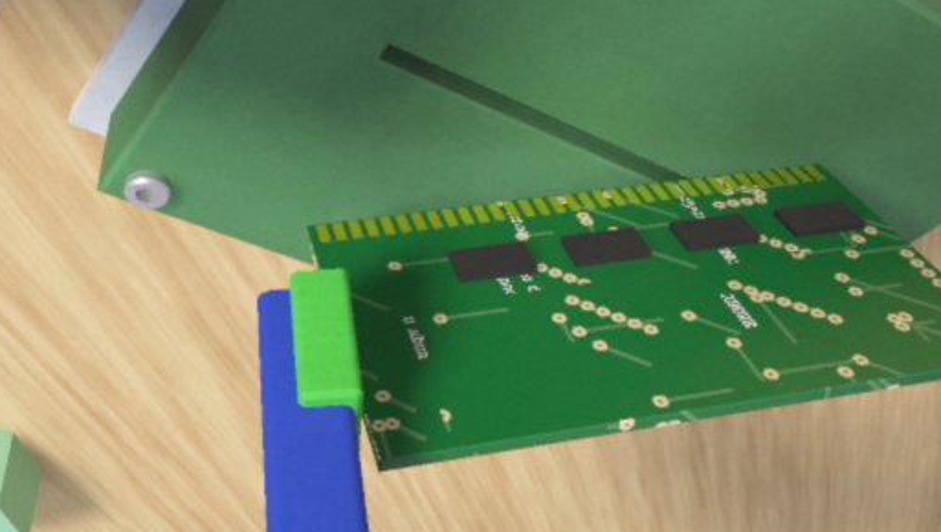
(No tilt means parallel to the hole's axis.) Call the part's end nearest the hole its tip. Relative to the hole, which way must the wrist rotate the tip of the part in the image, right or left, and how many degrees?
Right, 15.2 degrees

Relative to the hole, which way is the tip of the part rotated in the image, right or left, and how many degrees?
Left, 15.2 degrees

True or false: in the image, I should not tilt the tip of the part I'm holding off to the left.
True

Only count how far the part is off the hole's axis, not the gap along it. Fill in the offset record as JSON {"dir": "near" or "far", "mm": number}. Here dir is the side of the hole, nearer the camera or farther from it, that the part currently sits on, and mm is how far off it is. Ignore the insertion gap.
{"dir": "near", "mm": 1.8}

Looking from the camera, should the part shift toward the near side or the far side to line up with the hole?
Far side

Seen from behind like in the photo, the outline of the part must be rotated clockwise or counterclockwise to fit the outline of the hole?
clockwise

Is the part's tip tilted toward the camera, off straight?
No.

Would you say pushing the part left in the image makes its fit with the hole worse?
Yes

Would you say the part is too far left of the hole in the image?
Yes

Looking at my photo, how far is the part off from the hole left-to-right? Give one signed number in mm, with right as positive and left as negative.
-5.4 mm
